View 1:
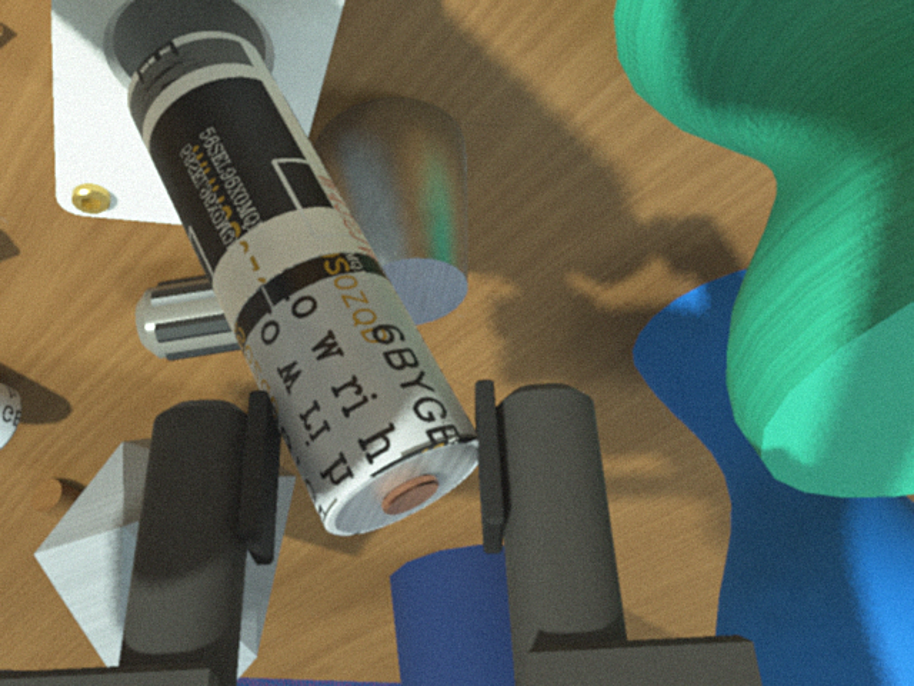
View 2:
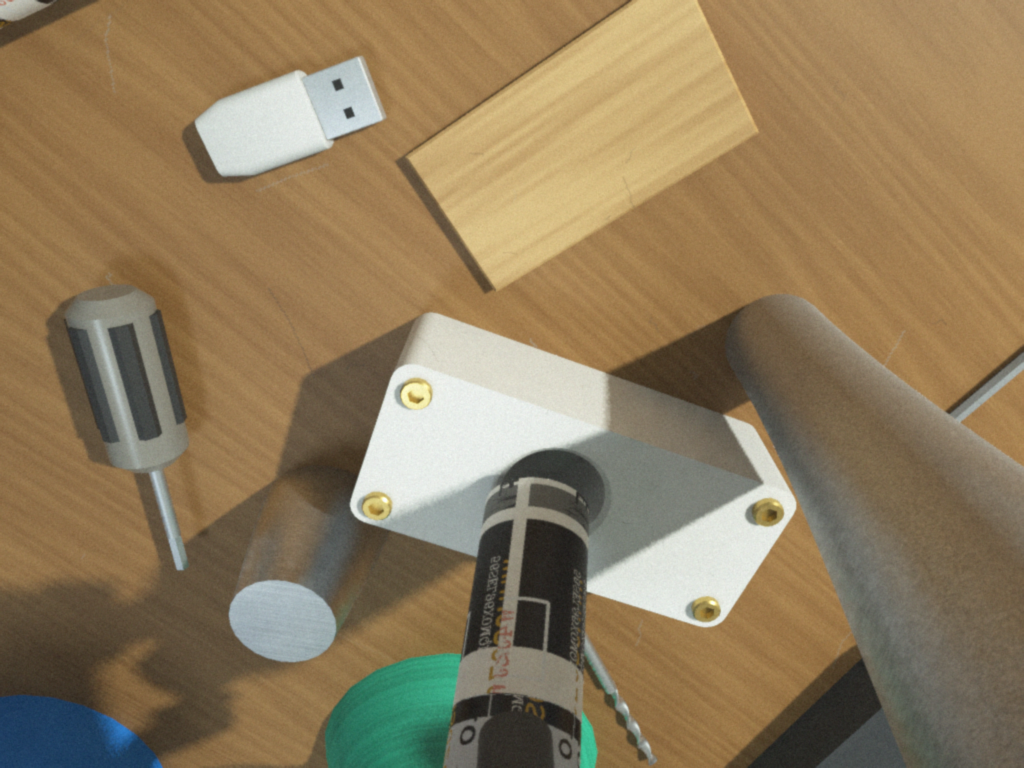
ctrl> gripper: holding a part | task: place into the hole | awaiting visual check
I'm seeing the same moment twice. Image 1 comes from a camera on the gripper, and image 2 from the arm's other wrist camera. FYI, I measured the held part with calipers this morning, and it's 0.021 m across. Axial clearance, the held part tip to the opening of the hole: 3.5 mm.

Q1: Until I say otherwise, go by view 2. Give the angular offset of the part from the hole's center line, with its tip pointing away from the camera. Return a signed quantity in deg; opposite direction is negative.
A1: -19

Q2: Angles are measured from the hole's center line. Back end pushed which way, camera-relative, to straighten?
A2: Toward the camera.

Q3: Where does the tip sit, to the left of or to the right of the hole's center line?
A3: Left

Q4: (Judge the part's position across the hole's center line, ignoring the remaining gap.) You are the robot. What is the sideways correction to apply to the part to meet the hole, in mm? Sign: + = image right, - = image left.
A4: +3 mm
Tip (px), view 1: (197, 87)
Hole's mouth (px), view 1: (190, 55)
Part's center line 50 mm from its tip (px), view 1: (337, 356)
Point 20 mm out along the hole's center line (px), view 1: (190, 155)
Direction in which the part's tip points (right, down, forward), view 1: [-0.47, -0.79, 0.40]
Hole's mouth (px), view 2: (552, 498)
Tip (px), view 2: (537, 508)
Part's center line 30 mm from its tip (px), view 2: (523, 651)
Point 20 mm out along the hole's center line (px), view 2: (555, 561)
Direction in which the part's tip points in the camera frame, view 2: [0.11, -0.70, 0.70]
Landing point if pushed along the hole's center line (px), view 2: (537, 498)
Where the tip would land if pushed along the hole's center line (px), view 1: (197, 71)

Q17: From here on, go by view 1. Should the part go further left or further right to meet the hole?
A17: left

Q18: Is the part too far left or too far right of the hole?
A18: right
